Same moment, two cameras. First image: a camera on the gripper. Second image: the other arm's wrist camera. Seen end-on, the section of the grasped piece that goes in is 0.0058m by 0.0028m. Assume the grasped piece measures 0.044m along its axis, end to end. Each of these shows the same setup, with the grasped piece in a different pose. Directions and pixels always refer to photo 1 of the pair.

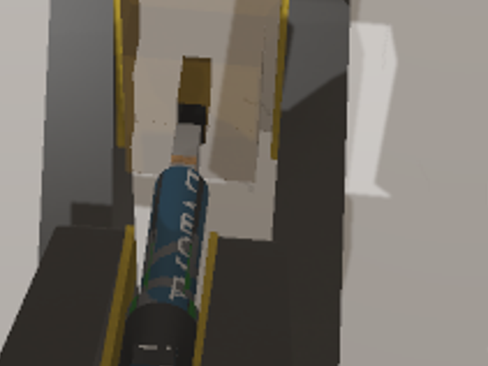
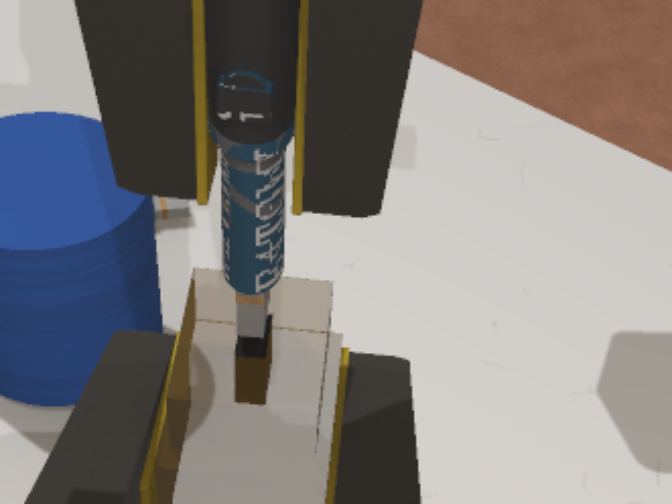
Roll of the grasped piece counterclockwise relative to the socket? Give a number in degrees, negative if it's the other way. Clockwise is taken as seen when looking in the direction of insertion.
0
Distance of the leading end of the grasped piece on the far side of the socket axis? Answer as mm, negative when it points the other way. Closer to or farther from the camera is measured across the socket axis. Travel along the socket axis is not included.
0.0
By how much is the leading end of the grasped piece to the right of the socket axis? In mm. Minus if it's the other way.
0.0
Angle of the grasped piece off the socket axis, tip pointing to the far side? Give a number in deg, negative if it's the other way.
0
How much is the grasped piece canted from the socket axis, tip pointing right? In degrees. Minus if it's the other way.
0
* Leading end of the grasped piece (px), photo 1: [188, 141]
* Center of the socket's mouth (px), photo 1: [190, 124]
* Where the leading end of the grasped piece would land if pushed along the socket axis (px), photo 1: [190, 124]

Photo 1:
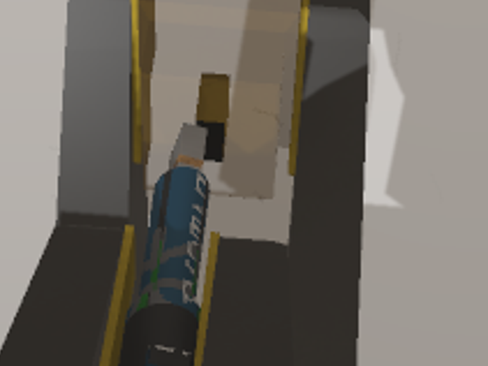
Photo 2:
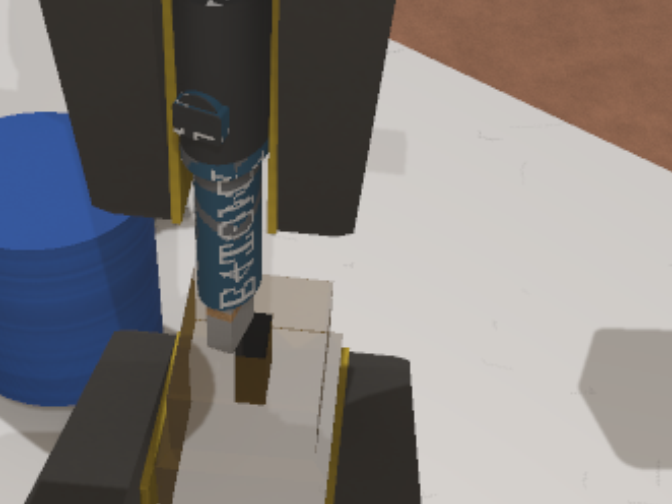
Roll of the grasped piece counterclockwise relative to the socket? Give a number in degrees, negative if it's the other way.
-16
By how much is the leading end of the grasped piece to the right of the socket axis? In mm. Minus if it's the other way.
-2.3
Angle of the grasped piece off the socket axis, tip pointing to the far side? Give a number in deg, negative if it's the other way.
0
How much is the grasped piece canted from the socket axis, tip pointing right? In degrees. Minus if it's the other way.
0
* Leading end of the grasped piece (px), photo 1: [188, 141]
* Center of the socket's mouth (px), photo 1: [209, 141]
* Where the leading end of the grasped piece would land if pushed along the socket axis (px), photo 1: [188, 140]

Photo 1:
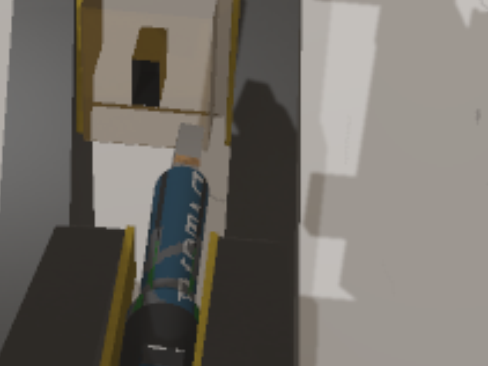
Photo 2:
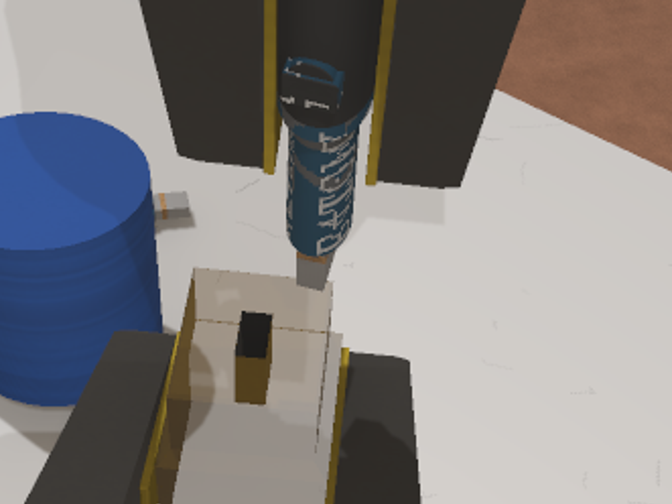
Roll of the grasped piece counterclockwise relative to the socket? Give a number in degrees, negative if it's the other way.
-9
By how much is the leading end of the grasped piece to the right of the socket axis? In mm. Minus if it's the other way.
6.3
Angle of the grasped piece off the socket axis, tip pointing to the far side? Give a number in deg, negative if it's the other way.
-11
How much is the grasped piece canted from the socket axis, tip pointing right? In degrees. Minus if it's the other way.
-2
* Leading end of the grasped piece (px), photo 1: [188, 141]
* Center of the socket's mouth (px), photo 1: [145, 83]
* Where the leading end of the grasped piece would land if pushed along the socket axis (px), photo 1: [198, 88]

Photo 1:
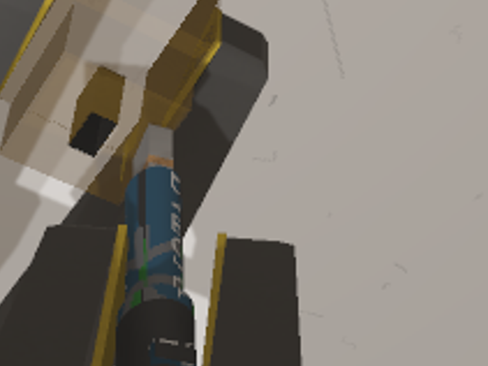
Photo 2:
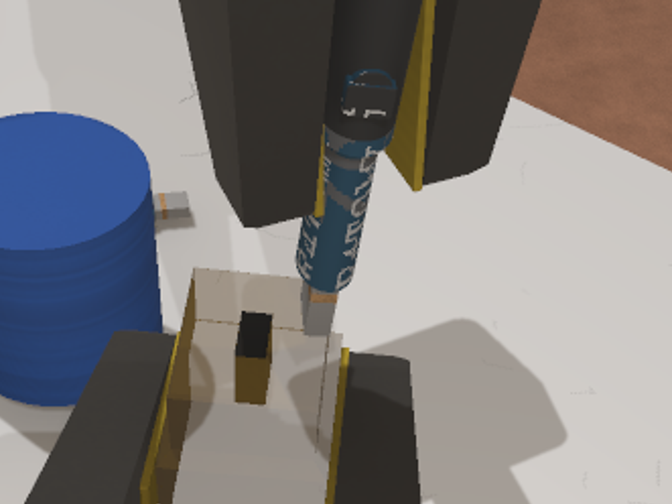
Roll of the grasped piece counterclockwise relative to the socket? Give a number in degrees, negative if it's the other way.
9
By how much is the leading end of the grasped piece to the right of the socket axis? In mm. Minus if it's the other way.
6.8
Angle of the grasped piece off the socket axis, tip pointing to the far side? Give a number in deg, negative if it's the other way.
2
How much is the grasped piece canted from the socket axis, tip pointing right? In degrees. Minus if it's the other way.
-6
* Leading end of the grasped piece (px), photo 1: [152, 143]
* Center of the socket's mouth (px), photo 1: [92, 134]
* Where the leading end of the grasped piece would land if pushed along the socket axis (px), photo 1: [152, 141]
